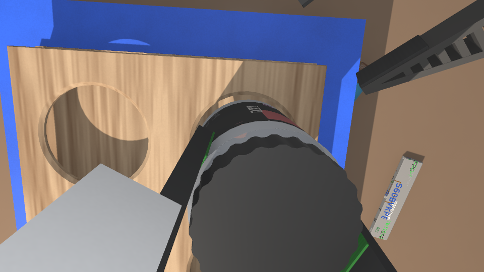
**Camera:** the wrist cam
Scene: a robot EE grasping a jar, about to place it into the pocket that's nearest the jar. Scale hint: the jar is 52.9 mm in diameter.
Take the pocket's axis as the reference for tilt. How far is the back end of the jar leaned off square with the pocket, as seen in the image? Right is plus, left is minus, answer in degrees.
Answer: 5°
